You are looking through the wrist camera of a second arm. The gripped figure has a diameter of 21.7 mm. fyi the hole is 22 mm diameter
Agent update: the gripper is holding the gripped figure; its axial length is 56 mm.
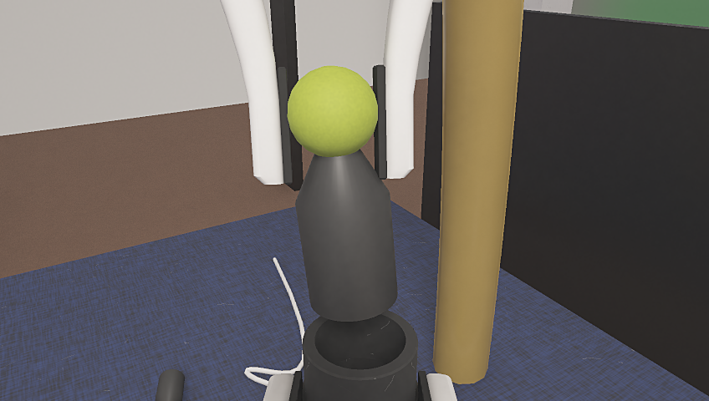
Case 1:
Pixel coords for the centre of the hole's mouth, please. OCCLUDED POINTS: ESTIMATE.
[360, 338]
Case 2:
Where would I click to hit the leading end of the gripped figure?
[354, 297]
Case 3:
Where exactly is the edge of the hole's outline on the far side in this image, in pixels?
[359, 311]
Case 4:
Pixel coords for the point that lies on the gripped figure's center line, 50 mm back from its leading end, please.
[330, 95]
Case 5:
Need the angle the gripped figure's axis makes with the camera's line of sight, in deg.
58°
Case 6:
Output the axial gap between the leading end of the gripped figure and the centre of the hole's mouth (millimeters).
7.1 mm
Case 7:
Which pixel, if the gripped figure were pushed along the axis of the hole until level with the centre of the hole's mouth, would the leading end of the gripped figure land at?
[354, 321]
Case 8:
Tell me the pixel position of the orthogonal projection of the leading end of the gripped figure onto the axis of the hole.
[360, 313]
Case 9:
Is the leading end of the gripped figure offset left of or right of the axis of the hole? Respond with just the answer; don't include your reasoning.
left
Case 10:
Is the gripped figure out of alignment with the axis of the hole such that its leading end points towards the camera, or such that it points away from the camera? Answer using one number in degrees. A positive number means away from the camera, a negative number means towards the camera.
-2
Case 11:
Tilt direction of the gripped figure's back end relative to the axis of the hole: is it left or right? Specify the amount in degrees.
left, 5°
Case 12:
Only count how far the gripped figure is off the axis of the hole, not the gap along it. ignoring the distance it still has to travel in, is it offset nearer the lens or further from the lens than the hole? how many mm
further from the lens, 6.7 mm
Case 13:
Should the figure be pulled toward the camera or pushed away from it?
pulled
